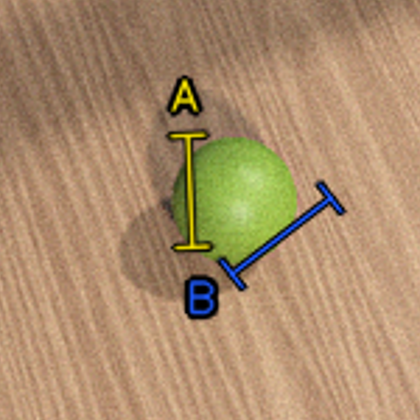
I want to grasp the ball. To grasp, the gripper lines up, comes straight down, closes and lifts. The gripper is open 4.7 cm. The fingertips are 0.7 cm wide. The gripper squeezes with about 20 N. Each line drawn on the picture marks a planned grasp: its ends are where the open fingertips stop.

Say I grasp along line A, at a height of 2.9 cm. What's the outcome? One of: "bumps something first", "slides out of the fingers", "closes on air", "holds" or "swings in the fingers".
slides out of the fingers
